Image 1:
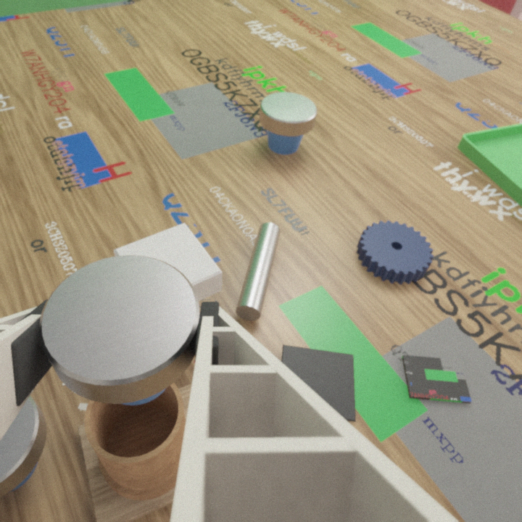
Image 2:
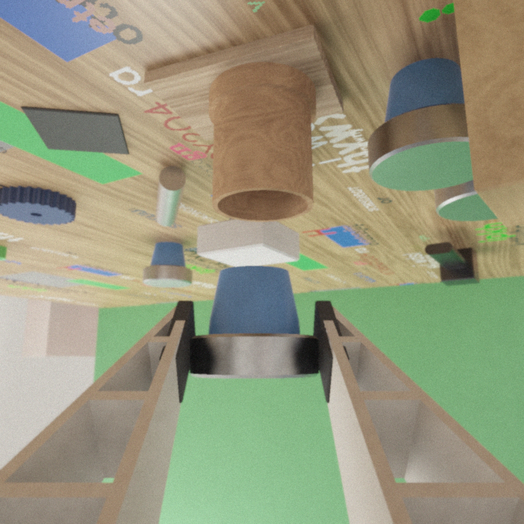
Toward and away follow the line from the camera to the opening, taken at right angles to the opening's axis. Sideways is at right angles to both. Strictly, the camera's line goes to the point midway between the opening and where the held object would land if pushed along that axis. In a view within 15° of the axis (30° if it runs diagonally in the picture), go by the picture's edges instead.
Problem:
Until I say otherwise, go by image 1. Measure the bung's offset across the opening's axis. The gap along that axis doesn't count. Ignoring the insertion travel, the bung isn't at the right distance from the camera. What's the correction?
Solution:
Bring it closer to the camera.

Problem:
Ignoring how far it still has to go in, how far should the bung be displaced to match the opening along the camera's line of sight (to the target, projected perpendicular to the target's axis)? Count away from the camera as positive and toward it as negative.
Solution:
-3.8 mm

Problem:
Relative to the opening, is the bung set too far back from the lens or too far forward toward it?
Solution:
Too far back from the lens, 3.8 mm.

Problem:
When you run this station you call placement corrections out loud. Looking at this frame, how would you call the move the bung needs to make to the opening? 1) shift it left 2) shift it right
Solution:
1
